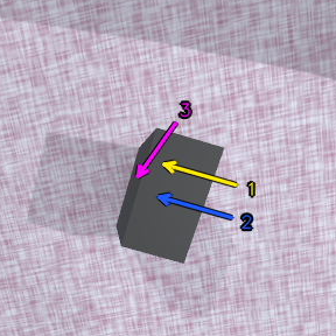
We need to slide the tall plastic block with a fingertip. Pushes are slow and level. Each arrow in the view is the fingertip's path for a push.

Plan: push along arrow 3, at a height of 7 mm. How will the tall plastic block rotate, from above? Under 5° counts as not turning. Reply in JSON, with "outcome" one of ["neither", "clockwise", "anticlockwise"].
{"outcome": "anticlockwise"}
